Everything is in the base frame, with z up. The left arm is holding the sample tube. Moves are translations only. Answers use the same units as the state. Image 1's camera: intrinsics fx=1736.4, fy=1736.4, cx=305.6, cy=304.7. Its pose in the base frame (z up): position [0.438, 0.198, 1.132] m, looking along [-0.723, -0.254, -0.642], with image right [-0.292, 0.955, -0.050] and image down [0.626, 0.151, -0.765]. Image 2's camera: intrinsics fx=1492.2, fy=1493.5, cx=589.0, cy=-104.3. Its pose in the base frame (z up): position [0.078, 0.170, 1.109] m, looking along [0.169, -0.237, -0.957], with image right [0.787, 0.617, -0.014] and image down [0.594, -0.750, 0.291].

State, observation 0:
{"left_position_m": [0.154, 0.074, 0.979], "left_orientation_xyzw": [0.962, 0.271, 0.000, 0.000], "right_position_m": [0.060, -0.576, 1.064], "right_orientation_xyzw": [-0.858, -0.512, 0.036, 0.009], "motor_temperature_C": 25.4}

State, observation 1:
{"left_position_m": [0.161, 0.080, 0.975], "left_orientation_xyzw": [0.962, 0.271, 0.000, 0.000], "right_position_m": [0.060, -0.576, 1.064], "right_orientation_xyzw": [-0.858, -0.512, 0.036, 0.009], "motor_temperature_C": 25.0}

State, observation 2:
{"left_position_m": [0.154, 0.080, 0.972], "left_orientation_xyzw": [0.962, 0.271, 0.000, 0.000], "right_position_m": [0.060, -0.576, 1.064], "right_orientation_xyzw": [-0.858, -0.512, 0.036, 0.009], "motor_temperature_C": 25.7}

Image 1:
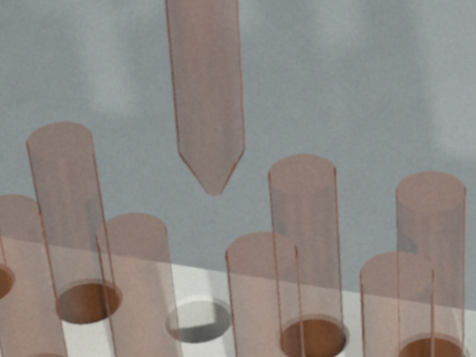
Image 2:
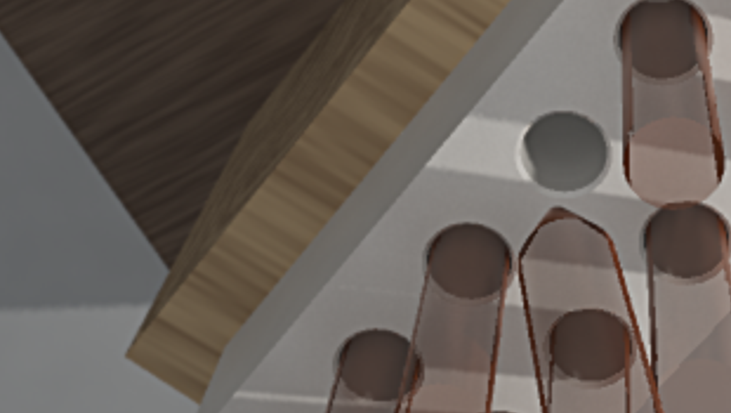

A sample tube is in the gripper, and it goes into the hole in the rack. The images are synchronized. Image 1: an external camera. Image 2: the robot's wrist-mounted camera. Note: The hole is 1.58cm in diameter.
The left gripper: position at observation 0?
[0.154, 0.074, 0.979]

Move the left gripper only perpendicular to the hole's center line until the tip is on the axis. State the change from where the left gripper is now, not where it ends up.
[0.005, -0.006, 0.000]
